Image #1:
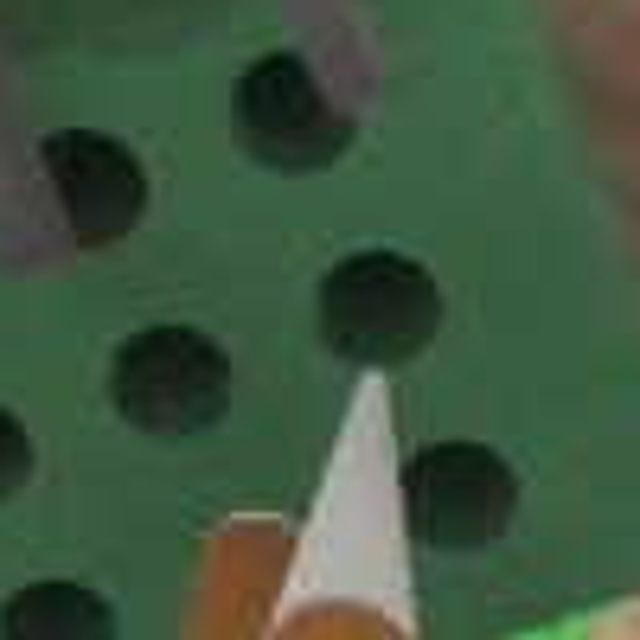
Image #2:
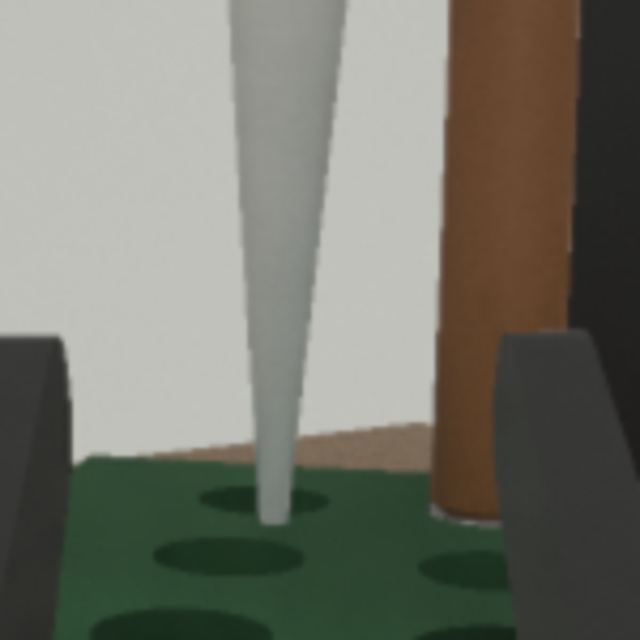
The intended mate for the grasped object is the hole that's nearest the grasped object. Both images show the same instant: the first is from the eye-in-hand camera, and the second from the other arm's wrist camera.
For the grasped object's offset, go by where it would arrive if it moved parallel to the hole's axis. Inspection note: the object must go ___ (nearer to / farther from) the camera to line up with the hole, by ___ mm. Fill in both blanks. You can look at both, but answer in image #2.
Nearer to, 5.4 mm
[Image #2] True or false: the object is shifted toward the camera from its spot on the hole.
False
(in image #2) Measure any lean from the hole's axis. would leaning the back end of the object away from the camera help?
yes
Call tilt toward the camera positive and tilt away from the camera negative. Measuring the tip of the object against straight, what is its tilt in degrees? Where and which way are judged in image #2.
-4.0°
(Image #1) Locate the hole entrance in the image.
(376, 310)
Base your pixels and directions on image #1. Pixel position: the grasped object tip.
(373, 382)
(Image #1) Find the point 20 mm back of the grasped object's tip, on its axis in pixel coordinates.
(362, 472)
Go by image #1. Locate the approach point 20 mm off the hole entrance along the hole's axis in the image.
(373, 408)
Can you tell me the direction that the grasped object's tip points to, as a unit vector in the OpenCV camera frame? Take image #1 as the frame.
[0.03, -0.28, 0.96]
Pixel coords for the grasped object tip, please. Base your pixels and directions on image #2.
(273, 520)
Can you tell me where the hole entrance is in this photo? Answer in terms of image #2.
(229, 556)
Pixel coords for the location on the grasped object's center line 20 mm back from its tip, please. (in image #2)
(279, 269)
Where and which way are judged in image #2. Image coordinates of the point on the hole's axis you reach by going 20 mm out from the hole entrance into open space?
(236, 292)
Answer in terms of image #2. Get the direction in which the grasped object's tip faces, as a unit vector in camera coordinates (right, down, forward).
[-0.03, 0.98, 0.19]
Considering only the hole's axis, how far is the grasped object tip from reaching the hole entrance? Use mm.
1.6 mm
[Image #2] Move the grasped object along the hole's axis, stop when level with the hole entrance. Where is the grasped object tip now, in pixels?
(273, 540)
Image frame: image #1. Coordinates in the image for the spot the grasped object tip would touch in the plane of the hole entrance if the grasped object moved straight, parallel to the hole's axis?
(373, 374)
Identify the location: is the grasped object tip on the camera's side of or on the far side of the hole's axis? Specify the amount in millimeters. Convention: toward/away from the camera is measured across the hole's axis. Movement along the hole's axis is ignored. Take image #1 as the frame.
6.4 mm to the far side
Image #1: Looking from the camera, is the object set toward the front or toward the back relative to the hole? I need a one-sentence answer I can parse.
It is set toward the back.
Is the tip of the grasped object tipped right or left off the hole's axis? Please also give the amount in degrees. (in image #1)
1.8° right
